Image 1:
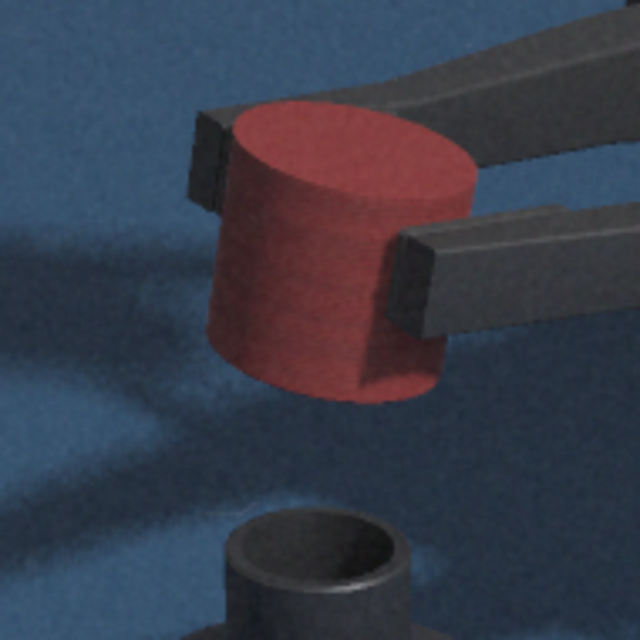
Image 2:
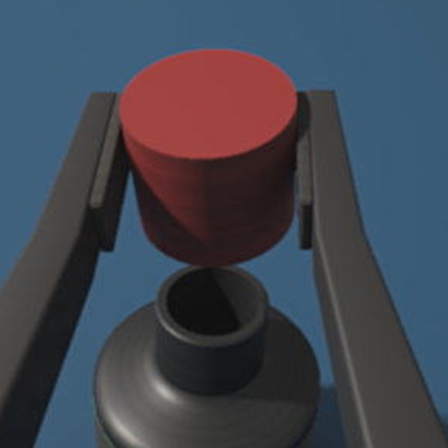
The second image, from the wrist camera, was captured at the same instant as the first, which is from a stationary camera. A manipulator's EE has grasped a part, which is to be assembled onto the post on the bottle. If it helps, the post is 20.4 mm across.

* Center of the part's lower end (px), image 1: (324, 351)
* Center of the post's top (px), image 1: (318, 546)
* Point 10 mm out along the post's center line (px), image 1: (317, 461)
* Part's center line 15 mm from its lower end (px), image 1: (345, 217)
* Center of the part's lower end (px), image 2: (218, 207)
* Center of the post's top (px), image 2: (213, 300)
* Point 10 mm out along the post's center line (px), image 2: (215, 258)
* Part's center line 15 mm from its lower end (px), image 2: (211, 137)
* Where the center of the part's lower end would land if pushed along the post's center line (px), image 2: (212, 304)
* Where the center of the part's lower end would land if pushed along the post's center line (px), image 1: (326, 543)
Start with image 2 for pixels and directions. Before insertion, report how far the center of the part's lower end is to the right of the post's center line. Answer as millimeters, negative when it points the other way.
0.0
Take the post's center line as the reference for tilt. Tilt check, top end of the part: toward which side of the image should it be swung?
Right
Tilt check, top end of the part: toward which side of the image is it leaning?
Left
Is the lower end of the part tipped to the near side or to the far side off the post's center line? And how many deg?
7° to the far side
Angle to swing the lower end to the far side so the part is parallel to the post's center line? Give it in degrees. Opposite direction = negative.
-7
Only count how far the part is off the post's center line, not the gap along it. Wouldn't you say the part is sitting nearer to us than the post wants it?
Yes
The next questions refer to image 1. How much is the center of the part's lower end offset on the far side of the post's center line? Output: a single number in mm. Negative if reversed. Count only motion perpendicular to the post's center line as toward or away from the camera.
0.7
